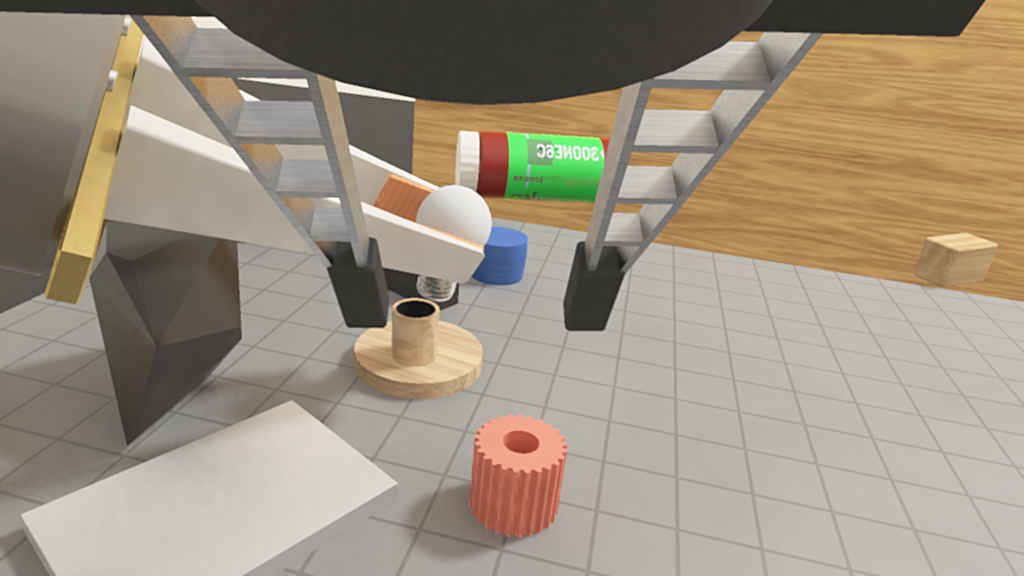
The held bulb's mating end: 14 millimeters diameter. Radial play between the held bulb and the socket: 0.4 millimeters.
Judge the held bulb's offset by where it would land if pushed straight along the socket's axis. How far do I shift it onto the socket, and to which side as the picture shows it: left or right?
6.6 mm to the left
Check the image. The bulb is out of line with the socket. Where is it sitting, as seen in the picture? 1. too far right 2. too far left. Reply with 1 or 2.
1
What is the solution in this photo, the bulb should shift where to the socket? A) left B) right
A
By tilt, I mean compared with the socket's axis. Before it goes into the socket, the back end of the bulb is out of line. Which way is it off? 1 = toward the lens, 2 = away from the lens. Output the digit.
1
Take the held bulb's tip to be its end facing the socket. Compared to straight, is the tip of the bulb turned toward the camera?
No
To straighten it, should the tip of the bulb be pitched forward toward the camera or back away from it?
The tip should be pitched forward toward the camera.
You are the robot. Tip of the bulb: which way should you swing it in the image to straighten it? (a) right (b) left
a
